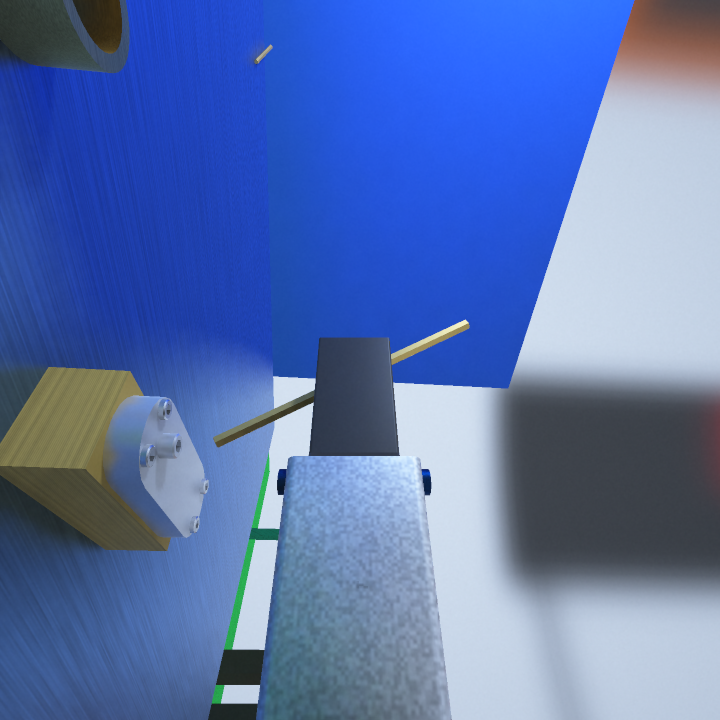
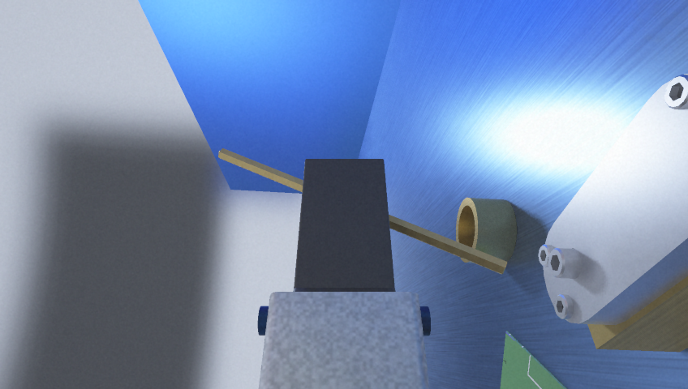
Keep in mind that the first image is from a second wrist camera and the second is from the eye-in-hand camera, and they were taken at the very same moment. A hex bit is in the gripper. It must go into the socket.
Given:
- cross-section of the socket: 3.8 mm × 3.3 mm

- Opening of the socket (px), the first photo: (178, 446)
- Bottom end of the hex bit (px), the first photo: (215, 442)
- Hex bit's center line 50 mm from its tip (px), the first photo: (381, 364)
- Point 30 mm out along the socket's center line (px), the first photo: (293, 450)
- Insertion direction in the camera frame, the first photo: [-1.00, -0.05, -0.06]
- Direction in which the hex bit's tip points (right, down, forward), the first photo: [-0.87, 0.41, -0.27]
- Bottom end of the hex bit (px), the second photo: (505, 268)
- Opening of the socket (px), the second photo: (555, 262)
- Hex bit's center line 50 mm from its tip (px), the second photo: (313, 190)
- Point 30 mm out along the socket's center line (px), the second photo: (419, 256)
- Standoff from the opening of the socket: 10 mm
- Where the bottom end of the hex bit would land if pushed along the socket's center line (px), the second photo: (549, 270)
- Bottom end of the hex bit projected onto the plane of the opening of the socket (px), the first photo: (175, 441)
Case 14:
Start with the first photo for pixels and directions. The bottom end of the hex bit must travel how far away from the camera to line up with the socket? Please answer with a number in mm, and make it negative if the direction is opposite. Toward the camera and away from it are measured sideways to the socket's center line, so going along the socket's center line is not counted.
3
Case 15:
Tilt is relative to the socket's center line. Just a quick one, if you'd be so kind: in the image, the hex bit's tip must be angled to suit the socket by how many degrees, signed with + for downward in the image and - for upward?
-29°
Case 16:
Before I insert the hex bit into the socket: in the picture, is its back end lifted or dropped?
Lifted
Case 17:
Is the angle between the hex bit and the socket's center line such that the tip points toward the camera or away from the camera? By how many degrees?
Toward, 8 deg
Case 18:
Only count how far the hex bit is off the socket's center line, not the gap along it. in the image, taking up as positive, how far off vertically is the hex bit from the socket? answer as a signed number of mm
+1 mm
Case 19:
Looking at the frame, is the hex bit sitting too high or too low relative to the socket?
Too high
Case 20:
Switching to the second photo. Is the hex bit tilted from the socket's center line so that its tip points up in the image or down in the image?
Down
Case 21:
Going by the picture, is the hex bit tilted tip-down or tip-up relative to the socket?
tip-down
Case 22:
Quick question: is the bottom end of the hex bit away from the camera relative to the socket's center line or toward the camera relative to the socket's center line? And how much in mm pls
Away, 3 mm
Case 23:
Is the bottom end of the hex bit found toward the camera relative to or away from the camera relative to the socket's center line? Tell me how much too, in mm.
Away, 3 mm
